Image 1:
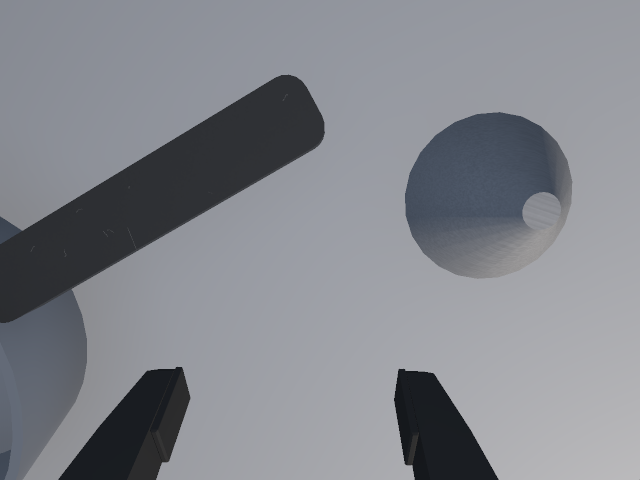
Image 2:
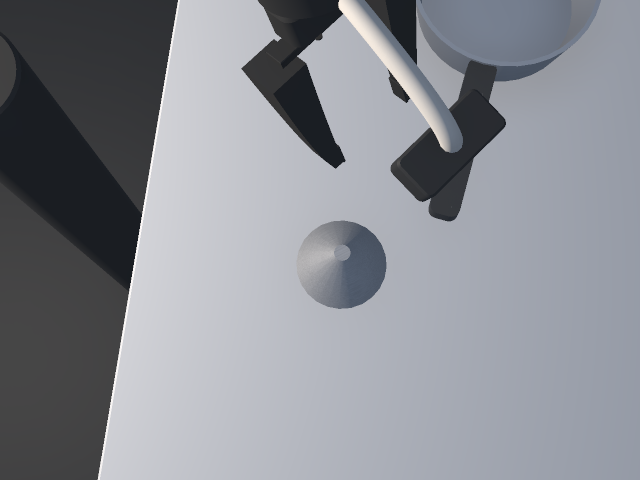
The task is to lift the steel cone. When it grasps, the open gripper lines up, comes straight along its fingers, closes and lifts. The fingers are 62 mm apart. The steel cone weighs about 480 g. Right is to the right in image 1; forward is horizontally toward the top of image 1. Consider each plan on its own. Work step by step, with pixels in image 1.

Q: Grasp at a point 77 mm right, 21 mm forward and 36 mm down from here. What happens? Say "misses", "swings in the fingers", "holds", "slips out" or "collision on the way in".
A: Open fingertips: [421, 280] and [588, 281]
Their height above the table: 22 mm
Way in: clear.
Between the pads: nothing. They close 5 mm short of it.
Answer: misses

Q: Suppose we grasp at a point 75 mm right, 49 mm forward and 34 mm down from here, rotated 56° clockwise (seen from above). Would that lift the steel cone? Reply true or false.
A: Open fingertips: [464, 131] and [549, 276]
Their height above the table: 24 mm
Way in: clear.
The fingers overlap it by 17 mm from their tips.
They meet a corner or a slope.
That's too steep for friction to hold.
Answer: false
